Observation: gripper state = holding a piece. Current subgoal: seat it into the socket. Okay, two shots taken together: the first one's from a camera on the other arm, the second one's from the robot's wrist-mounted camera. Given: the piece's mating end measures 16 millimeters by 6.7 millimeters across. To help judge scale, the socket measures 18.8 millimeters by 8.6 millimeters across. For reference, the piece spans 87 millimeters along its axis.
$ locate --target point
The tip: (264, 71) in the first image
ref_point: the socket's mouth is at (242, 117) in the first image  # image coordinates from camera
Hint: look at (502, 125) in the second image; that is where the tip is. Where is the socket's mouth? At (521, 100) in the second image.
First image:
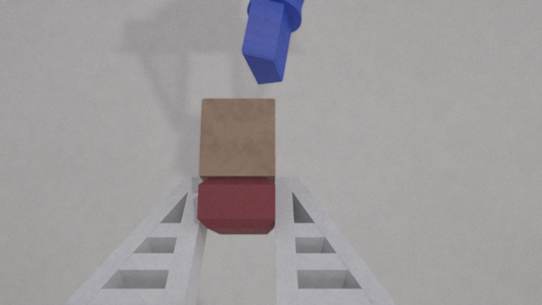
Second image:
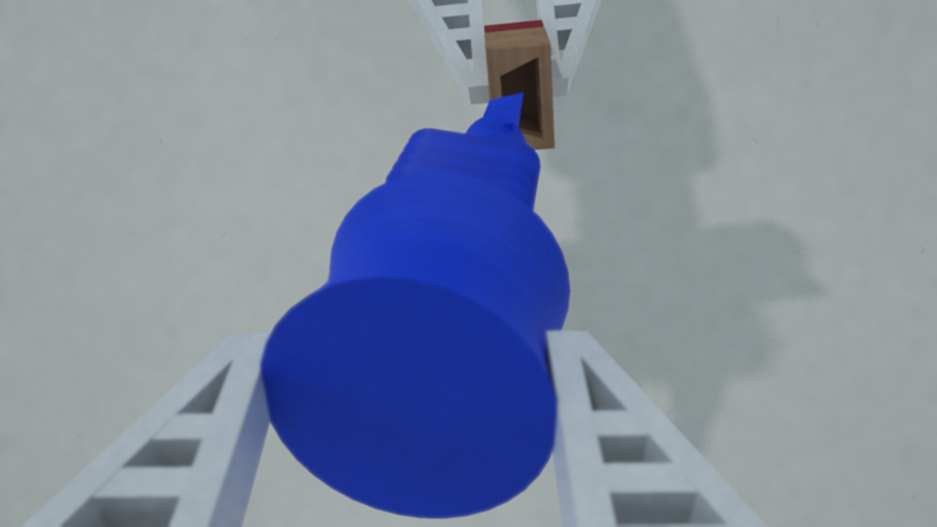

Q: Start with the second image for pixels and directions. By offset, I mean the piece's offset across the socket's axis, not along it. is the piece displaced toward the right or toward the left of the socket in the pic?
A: toward the left
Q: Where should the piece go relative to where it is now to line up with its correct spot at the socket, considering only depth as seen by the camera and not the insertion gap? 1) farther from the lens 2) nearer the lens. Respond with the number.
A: 2
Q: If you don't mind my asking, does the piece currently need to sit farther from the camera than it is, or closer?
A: closer
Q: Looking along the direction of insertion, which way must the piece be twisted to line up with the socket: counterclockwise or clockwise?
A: counterclockwise
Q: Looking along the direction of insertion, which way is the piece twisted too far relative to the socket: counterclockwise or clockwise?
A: clockwise
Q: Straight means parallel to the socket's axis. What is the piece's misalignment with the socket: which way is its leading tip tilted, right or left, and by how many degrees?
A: Right, 9.5 degrees
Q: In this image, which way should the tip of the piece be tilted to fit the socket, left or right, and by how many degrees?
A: Left, 9.5 degrees
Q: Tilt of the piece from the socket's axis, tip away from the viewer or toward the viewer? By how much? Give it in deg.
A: 0.7 deg toward
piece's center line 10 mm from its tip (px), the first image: (271, 32)
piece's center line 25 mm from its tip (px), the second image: (485, 176)
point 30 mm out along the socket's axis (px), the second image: (530, 150)
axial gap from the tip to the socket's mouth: 11.5 mm
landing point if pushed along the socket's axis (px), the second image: (501, 108)
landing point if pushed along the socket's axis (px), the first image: (264, 119)
